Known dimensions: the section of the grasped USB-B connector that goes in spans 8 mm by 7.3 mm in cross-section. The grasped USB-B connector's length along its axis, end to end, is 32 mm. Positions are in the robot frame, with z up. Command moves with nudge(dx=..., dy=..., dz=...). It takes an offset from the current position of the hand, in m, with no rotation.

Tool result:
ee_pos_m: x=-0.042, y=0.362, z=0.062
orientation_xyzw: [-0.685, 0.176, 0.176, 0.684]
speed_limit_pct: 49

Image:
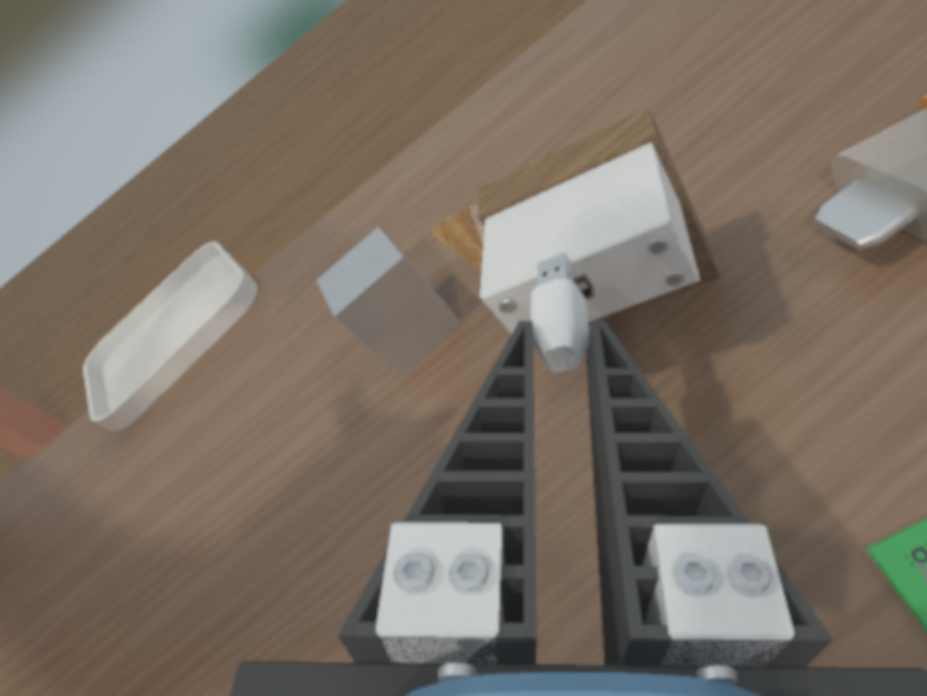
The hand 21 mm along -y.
nudge(dx=0.000, dy=-0.021, dz=0.000)
